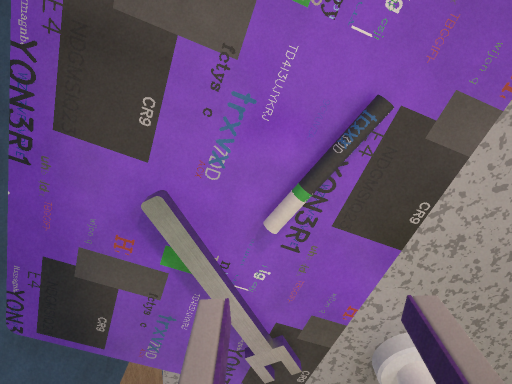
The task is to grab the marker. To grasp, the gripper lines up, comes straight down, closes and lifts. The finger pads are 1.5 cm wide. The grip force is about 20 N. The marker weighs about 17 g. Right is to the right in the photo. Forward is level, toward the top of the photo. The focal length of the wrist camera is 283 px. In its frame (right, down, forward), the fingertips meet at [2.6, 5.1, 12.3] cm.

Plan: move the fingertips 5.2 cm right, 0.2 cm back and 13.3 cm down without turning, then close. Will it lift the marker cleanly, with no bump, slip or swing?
No

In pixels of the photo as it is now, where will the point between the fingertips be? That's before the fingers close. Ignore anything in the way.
[347, 189]

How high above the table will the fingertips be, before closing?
0.7 cm

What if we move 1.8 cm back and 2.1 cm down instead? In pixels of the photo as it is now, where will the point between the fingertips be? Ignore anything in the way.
[306, 303]

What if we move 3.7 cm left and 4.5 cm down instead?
[237, 247]

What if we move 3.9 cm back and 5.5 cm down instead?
[295, 286]

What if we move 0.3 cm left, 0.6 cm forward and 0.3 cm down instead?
[309, 293]
